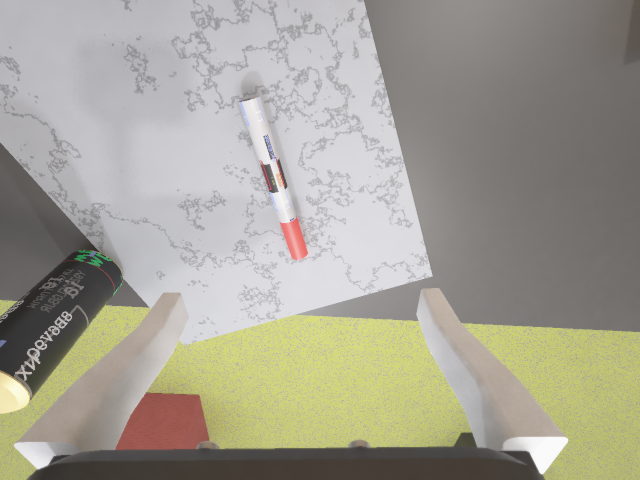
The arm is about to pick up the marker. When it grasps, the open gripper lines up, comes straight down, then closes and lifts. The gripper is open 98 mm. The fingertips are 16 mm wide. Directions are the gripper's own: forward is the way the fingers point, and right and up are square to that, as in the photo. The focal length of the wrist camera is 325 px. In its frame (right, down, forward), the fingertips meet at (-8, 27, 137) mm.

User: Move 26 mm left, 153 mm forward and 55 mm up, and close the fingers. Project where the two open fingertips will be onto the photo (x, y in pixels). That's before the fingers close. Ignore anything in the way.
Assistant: (203, 101) and (338, 98)

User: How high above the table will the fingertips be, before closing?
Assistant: 6 mm

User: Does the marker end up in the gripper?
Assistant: Yes
